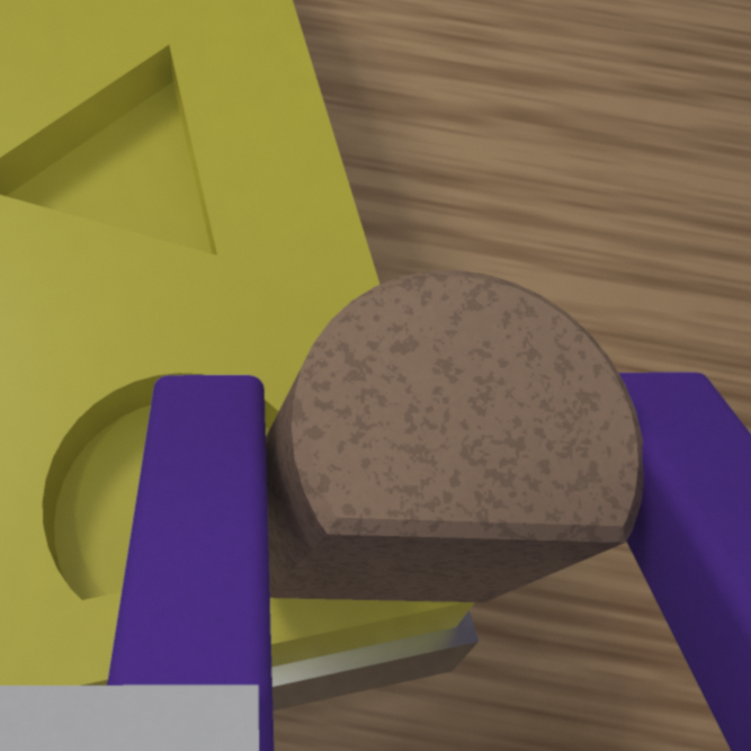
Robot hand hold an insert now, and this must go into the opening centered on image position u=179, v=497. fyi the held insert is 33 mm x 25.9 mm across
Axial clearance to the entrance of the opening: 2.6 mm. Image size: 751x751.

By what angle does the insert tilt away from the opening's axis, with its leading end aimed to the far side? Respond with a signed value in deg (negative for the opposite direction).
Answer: +5
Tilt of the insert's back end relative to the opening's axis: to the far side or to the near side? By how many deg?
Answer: near side, 5°
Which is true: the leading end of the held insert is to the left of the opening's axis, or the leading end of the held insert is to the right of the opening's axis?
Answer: right
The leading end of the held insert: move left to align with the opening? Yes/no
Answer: yes
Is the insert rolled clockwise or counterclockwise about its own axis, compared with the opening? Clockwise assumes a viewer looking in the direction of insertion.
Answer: clockwise
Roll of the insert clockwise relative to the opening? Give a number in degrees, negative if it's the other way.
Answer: +12
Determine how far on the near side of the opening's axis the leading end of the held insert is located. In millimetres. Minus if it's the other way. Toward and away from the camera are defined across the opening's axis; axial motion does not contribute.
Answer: +3.1
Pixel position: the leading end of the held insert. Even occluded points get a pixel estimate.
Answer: (370, 524)
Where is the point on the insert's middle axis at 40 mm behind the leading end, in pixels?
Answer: (472, 433)
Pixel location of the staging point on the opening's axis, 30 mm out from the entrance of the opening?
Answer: (161, 404)
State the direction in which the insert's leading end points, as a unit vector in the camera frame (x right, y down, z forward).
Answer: [-0.12, 0.38, 0.92]
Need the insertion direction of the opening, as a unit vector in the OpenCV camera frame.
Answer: [0.01, 0.47, 0.88]
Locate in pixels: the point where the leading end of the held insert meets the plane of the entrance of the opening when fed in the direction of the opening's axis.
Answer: (368, 530)
